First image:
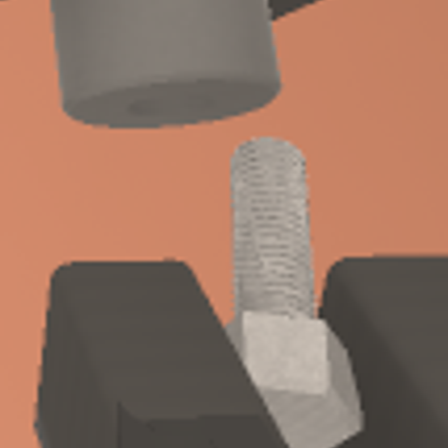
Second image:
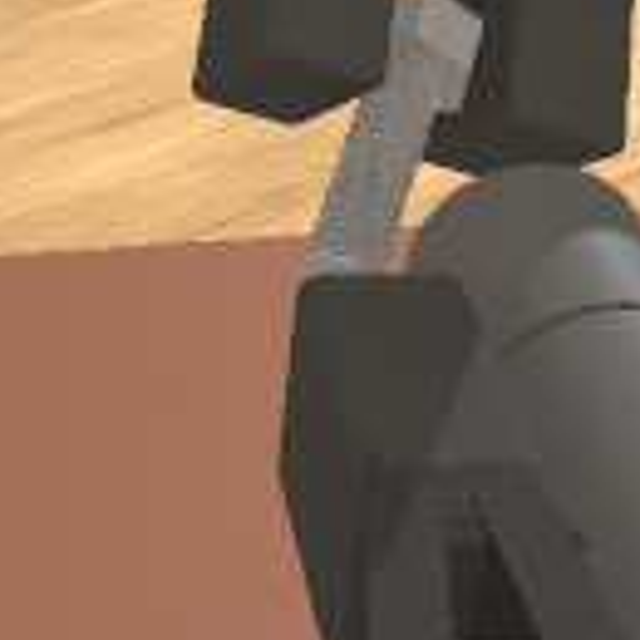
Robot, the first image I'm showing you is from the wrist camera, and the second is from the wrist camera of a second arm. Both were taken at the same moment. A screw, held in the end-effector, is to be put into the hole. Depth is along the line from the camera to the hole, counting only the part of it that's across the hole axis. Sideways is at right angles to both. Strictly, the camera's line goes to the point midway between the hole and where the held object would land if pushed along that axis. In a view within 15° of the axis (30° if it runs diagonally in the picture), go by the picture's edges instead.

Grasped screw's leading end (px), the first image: (267, 160)
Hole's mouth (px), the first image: (170, 105)
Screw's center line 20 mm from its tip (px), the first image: (278, 396)
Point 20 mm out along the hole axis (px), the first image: (212, 414)
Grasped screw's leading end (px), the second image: (339, 279)
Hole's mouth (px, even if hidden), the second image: (522, 260)
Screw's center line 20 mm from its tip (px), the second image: (416, 41)
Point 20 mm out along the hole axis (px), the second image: (429, 88)
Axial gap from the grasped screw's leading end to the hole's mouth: 2.6 mm
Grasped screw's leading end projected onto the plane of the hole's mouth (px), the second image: (349, 306)
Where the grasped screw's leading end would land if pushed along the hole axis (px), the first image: (261, 124)
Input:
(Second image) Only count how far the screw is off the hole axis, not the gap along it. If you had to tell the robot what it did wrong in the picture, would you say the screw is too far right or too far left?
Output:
I'd say it's too far left.
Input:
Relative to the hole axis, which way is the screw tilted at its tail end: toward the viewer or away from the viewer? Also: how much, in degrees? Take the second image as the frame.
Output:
Toward, 11°
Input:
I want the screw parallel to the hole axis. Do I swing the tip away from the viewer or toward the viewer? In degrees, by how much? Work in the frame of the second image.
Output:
Toward, 11°
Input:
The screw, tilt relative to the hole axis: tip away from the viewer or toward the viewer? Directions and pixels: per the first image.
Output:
Away
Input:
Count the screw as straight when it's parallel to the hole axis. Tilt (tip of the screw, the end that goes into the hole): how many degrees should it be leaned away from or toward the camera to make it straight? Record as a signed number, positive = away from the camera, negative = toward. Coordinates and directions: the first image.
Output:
-34°
